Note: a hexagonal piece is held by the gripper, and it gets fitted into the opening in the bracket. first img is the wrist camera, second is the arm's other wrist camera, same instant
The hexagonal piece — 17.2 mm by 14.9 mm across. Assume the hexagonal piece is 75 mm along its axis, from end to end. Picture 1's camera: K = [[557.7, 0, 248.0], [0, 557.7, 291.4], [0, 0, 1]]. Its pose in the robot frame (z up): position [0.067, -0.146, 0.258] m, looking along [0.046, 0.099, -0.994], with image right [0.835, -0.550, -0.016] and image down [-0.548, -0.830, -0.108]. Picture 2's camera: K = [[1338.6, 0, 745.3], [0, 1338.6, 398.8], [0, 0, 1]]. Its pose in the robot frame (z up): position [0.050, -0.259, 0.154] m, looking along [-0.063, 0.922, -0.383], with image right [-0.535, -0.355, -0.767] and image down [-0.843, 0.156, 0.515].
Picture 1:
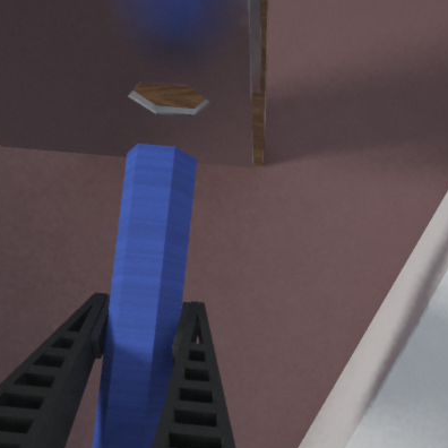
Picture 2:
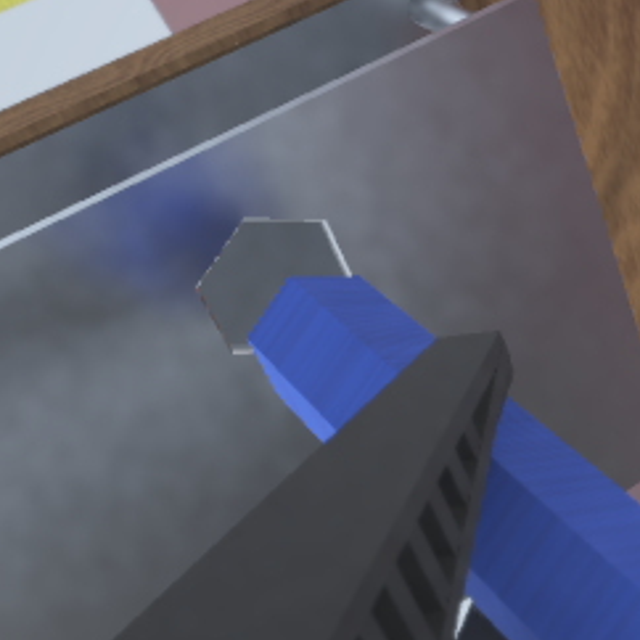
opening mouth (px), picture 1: (169, 99)
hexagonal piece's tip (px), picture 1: (162, 156)
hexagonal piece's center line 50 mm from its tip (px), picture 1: (139, 362)
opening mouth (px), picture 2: (278, 287)
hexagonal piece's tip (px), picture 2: (318, 334)
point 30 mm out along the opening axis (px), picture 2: (378, 380)
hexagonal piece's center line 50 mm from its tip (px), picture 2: (528, 530)
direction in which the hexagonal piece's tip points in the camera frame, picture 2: [-0.61, -0.40, 0.68]
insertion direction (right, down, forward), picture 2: [-0.61, -0.41, 0.68]
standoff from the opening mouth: 14.9 mm
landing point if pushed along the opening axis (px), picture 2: (271, 291)
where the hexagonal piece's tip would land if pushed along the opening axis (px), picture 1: (168, 97)
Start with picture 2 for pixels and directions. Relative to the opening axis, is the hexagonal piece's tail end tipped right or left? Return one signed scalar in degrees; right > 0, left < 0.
0
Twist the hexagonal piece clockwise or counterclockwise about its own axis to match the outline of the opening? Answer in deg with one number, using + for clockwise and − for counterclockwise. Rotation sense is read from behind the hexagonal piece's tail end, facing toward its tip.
0
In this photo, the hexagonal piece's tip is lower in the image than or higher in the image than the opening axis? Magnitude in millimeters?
lower, 0.3 mm
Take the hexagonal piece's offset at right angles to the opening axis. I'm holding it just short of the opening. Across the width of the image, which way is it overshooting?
To the left.
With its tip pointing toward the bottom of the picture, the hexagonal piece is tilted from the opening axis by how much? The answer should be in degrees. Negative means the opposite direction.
0
